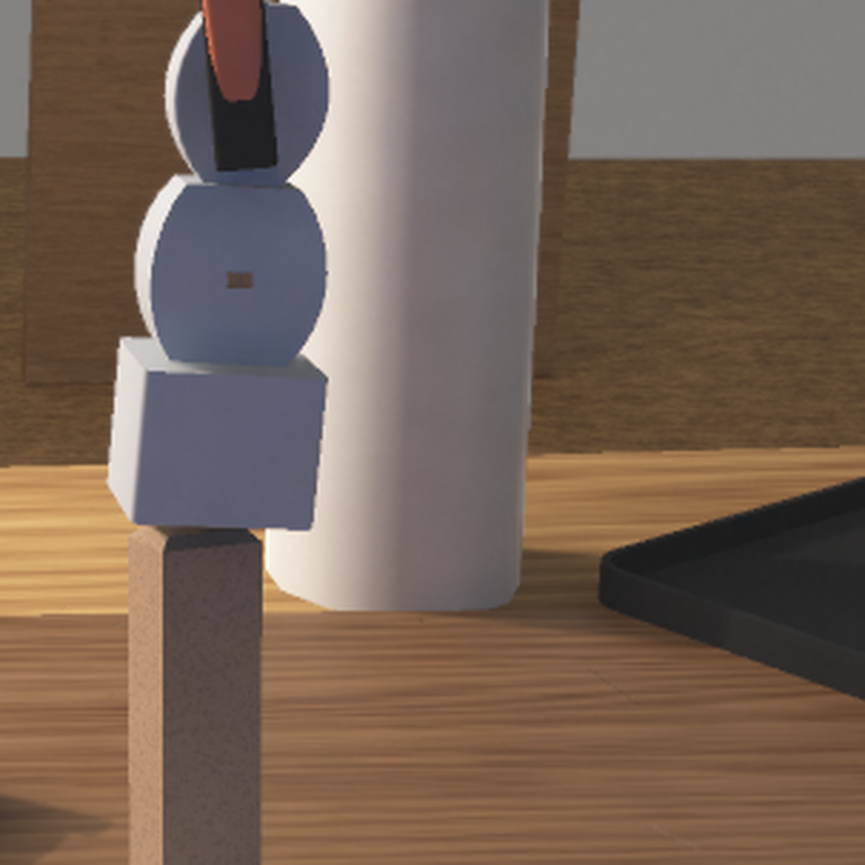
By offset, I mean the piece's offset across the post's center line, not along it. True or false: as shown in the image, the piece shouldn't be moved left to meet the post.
False
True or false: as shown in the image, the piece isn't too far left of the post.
True
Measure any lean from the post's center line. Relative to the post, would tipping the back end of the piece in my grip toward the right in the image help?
No
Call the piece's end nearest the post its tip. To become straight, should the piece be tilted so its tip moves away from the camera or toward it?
It should be tilted so its tip moves toward the camera.
